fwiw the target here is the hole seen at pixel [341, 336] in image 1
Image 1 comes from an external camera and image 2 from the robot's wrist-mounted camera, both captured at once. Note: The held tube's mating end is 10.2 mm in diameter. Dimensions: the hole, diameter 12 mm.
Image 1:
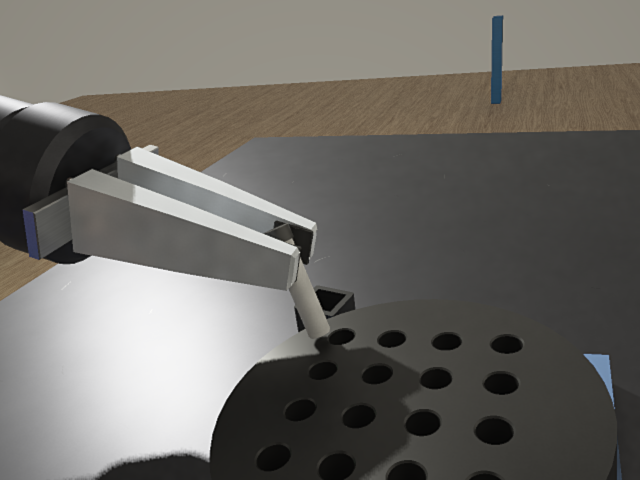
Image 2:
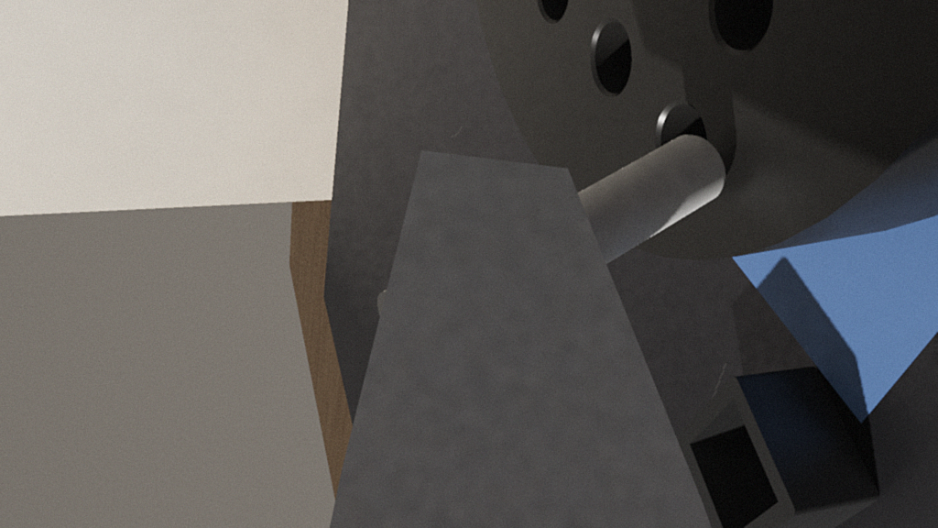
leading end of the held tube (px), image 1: (320, 334)
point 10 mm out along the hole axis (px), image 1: (337, 317)
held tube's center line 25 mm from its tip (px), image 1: (298, 283)
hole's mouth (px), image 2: (680, 143)
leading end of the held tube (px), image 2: (700, 165)
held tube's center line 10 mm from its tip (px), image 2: (650, 194)
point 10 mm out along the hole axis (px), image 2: (625, 149)
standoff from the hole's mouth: 3 mm
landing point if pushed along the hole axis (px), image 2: (717, 163)
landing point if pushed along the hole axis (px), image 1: (321, 339)

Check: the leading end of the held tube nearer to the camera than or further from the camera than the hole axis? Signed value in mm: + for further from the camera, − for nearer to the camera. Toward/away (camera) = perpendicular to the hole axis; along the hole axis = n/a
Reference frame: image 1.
1

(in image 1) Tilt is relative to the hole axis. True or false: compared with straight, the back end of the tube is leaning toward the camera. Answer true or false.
false

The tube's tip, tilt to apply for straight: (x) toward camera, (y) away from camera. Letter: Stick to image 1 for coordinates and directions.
y

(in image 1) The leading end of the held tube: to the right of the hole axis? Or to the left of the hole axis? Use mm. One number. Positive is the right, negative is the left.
-9

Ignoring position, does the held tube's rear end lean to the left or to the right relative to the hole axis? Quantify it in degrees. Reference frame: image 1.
left, 9°

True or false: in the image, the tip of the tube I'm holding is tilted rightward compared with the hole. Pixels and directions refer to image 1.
True
